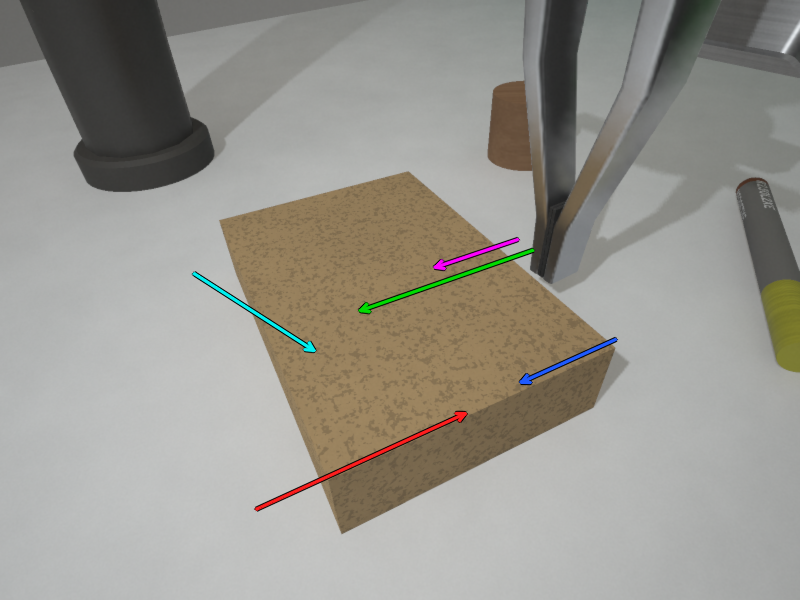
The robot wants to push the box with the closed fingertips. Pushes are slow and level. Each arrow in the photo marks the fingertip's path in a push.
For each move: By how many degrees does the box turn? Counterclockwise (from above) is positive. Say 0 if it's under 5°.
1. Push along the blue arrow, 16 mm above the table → -17
